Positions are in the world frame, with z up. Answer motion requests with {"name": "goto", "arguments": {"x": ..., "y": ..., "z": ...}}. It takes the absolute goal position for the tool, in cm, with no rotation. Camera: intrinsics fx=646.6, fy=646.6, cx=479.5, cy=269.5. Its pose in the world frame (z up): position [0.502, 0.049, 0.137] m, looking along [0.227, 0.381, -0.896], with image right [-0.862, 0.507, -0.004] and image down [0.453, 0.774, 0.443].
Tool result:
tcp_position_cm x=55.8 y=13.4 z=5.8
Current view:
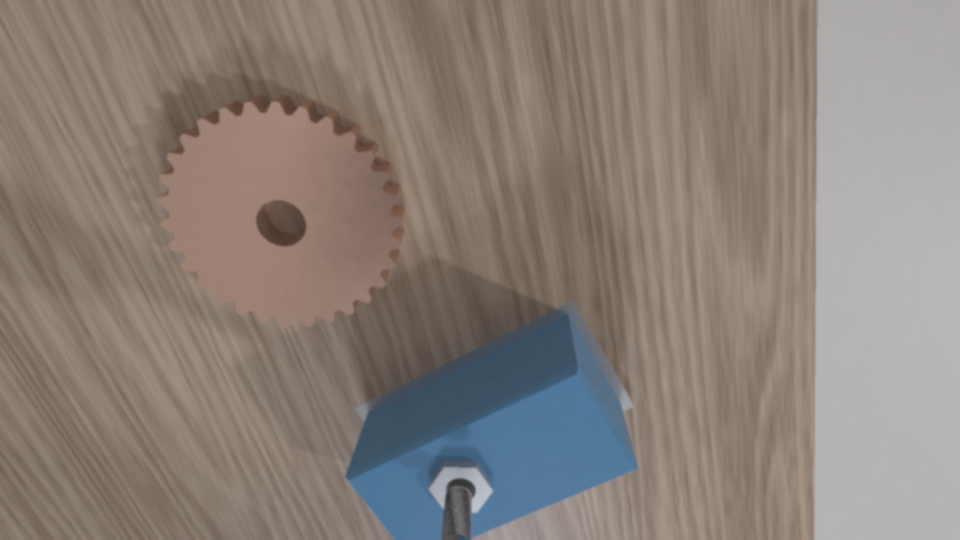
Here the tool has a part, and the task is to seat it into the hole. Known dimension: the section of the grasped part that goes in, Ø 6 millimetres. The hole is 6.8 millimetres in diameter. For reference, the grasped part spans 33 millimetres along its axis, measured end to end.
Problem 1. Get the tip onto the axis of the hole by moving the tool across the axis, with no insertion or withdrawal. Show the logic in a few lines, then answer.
Now at x=55.8 y=13.4 z=5.8
Move by x=0.1 y=0.2 z=0.0
x: 55.8 + 0.1 = 55.9
y: 13.4 + 0.2 = 13.6
z: 5.8 + 0.0 = 5.8
Final answer: {"name": "goto", "arguments": {"x": 55.9, "y": 13.6, "z": 5.8}}

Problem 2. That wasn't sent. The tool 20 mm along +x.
{"name": "goto", "arguments": {"x": 57.8, "y": 13.4, "z": 5.8}}
